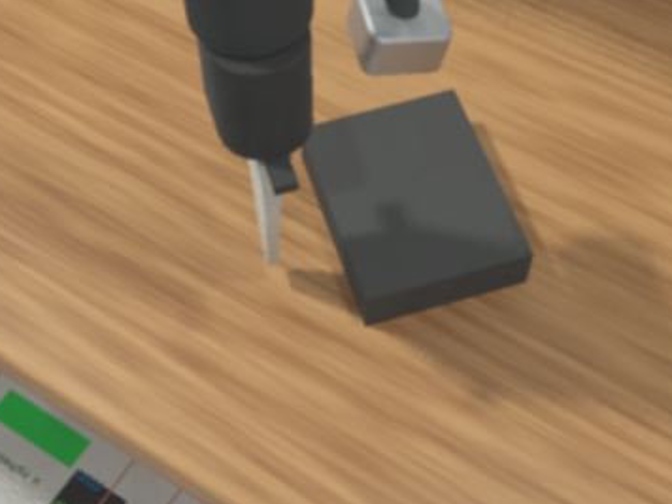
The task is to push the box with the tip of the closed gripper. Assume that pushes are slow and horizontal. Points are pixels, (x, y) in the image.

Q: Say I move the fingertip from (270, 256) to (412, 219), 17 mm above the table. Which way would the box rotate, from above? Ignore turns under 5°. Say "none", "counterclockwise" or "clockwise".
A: counterclockwise
